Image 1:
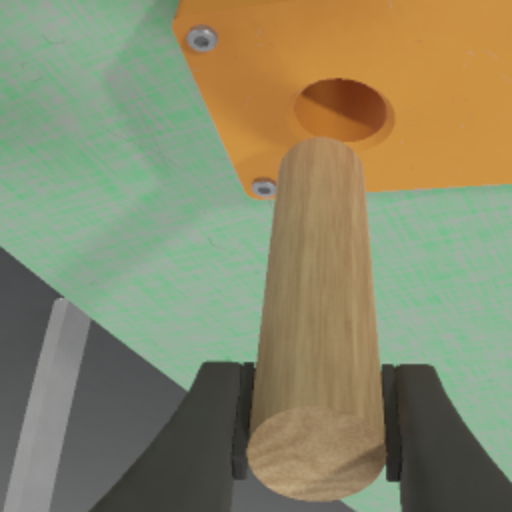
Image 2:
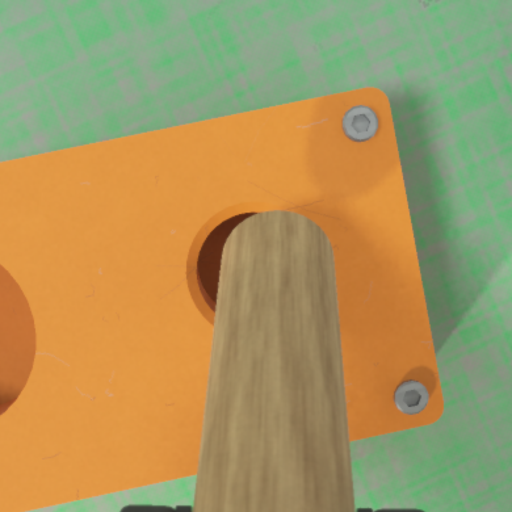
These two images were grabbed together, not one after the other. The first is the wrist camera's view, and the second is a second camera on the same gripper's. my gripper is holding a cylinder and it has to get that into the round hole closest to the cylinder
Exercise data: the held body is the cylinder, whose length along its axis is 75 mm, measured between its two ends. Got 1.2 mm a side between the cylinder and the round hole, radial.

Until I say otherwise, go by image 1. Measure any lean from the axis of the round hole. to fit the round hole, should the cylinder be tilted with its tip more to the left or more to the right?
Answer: right
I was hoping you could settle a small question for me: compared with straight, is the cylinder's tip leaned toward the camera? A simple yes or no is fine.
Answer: No
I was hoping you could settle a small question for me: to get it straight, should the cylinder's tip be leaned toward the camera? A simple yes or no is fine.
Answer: Yes
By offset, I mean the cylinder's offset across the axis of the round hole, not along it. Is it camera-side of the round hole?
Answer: No.
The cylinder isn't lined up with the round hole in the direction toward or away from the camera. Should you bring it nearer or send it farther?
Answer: Nearer
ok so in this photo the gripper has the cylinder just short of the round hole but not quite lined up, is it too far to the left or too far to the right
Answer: too far to the left
